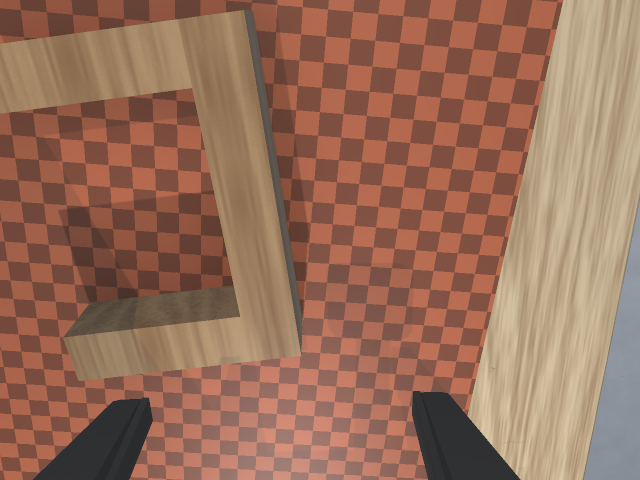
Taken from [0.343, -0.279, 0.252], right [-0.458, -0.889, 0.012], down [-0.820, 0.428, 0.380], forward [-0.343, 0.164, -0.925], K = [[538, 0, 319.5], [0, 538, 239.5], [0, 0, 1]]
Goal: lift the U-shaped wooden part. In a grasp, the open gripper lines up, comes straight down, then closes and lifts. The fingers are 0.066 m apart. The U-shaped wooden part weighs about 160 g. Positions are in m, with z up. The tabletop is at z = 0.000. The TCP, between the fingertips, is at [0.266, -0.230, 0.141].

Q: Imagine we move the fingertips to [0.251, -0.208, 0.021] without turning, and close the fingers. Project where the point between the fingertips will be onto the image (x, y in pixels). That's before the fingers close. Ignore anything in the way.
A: [270, 276]

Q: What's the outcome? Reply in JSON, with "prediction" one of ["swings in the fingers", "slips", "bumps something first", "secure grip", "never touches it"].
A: {"prediction": "secure grip"}

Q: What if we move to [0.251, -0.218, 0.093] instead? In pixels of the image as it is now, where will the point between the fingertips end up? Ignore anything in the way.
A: [280, 356]

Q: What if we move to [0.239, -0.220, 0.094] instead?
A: [301, 381]

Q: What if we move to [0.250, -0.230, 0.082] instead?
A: [311, 328]
